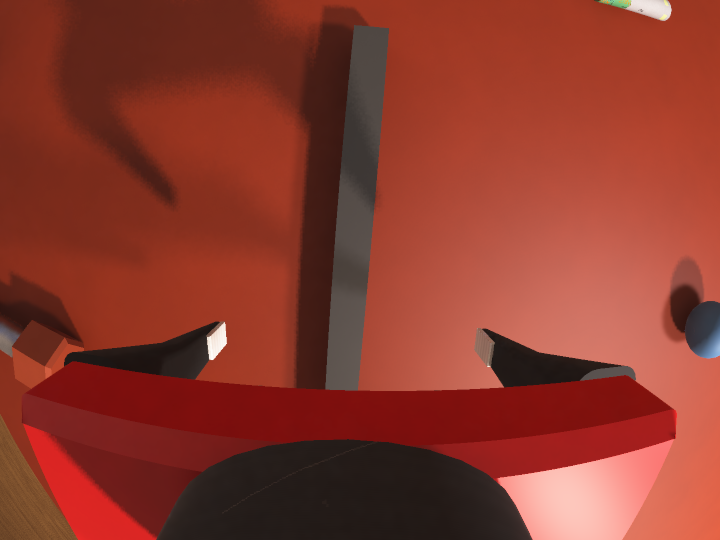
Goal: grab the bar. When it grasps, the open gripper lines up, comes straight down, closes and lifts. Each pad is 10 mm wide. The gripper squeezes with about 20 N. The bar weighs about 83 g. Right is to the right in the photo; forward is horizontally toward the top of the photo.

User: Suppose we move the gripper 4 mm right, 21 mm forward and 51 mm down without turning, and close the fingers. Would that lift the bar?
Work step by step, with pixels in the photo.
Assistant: Open fingertips: (262, 260) and (455, 266)
Their height above the table: 5 mm
Way in: clear.
The fingers overlap it by 17 mm from their tips.
Width at the pads: 16 mm
Once gripped, the pads press on it head-on.
Weight: about 83 g
Center of mass: (350, 269), 2 mm horizontally from the middle of where it's gripped
The pads can hold that.
Answer: Yes

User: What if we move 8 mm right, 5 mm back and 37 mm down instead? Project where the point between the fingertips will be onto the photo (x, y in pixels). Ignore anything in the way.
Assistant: (367, 319)

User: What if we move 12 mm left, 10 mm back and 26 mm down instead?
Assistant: (325, 339)

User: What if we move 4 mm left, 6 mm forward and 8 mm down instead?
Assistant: (341, 318)

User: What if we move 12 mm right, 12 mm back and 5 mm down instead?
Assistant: (379, 359)
